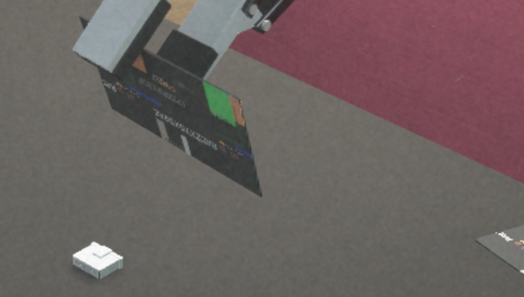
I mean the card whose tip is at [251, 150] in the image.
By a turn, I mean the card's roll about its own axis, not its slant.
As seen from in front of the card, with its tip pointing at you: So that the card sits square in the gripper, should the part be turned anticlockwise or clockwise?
anticlockwise

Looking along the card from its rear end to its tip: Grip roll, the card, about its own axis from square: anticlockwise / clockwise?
anticlockwise
